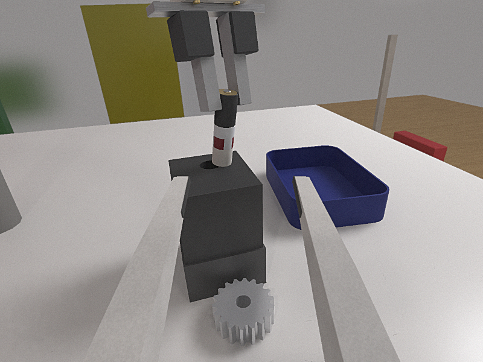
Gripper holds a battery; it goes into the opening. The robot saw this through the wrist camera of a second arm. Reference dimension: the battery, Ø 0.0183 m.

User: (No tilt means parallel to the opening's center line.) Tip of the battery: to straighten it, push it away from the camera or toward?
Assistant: Toward
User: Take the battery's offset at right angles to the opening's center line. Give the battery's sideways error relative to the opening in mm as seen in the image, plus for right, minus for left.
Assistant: +10.3 mm
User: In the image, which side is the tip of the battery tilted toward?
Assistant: Left
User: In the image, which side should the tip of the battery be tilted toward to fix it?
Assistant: Right
